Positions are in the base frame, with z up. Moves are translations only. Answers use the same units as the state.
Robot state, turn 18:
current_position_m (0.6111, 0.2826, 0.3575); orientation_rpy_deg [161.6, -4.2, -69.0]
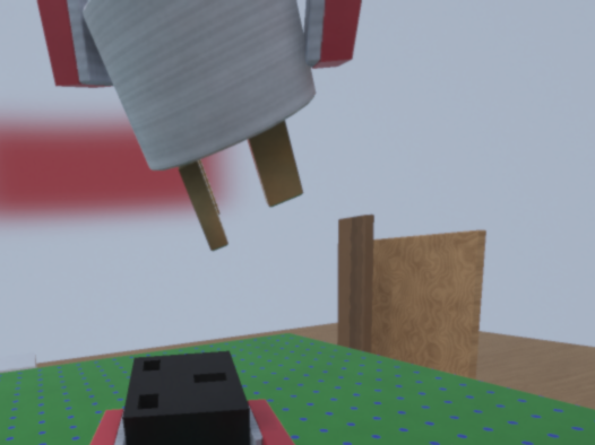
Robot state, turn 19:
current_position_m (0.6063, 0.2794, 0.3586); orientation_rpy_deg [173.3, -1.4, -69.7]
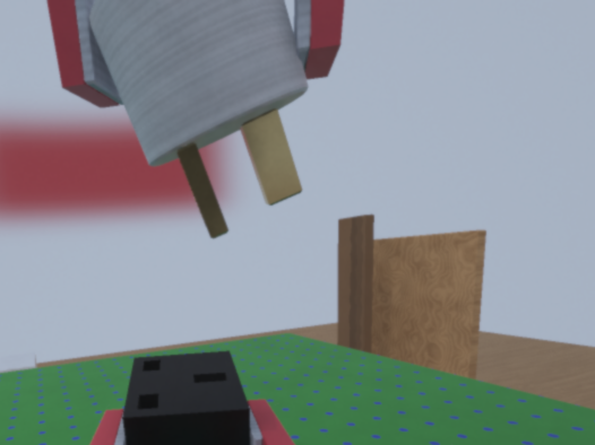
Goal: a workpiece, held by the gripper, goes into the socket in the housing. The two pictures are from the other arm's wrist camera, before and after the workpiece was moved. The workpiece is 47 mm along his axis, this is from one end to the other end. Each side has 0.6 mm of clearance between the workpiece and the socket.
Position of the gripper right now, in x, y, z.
(0.6063, 0.2794, 0.3586)
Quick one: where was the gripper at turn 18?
(0.6111, 0.2826, 0.3575)
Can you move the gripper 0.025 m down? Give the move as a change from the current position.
(0.0000, 0.0000, -0.0250)
